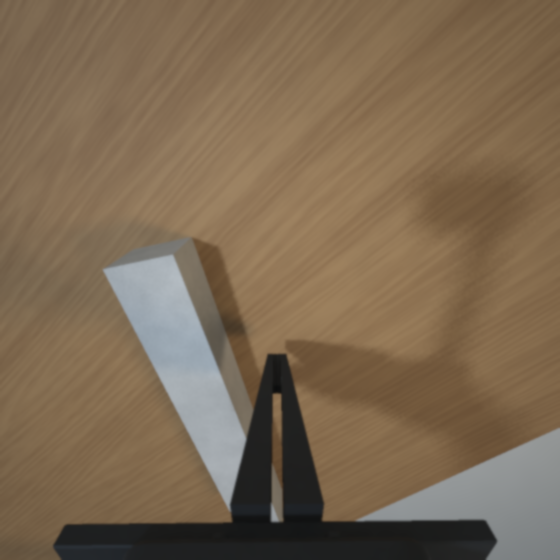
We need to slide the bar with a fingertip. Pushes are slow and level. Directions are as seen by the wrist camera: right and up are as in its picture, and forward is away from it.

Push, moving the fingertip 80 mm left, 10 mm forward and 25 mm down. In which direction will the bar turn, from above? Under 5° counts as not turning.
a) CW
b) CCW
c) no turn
b
